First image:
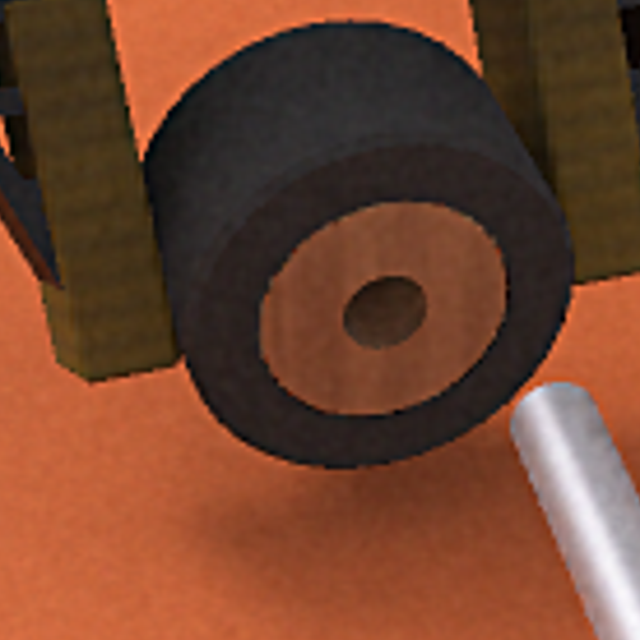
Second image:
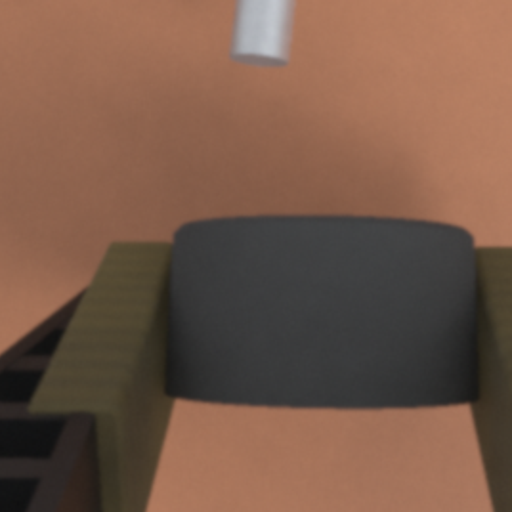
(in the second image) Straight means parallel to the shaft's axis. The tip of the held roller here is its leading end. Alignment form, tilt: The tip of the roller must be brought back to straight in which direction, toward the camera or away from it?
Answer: The tip must be brought back 3.8° toward the camera.

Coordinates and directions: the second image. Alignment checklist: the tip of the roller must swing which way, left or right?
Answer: right

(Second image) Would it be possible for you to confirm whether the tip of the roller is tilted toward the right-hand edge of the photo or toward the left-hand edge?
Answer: It is tilted toward the left-hand edge.

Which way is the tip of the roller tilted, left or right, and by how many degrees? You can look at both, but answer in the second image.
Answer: Left, 4.8 degrees

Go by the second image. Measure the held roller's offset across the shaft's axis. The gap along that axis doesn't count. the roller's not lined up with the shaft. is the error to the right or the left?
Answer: to the right
